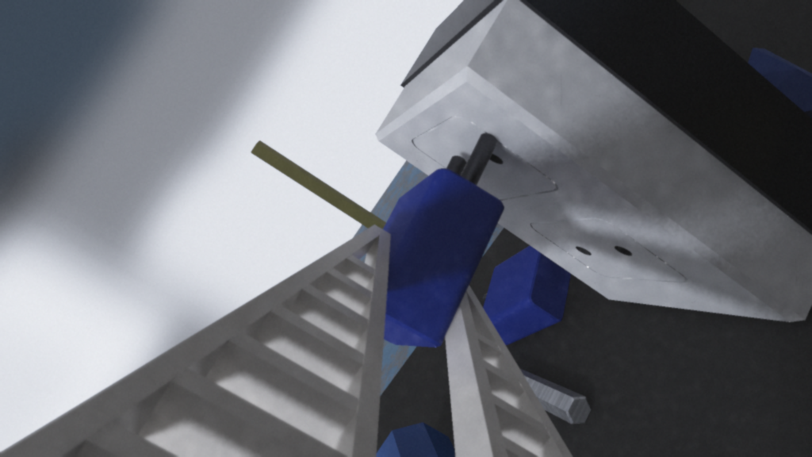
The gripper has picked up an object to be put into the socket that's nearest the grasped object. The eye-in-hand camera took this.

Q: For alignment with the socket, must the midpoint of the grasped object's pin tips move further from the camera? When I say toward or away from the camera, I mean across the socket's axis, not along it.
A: Yes
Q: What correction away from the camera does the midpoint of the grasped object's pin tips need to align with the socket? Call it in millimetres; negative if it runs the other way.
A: 12
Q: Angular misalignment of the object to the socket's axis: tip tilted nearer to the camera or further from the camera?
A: Further
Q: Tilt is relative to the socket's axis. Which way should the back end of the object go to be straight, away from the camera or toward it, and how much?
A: Away from the camera, 6 degrees.
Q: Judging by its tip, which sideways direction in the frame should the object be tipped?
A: Right
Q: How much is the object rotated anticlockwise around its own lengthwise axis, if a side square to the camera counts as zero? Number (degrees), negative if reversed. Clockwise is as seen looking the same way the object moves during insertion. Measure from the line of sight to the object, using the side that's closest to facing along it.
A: -13
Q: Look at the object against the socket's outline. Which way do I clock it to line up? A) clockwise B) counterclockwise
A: A
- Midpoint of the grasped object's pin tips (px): [474, 148]
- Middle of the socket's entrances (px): [479, 163]
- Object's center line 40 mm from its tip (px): [403, 290]
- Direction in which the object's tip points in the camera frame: [0.44, -0.85, 0.28]
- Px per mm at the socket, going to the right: 3.7
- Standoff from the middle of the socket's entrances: 1 mm
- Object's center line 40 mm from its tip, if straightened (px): [393, 287]
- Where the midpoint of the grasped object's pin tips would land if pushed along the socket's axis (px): [476, 144]
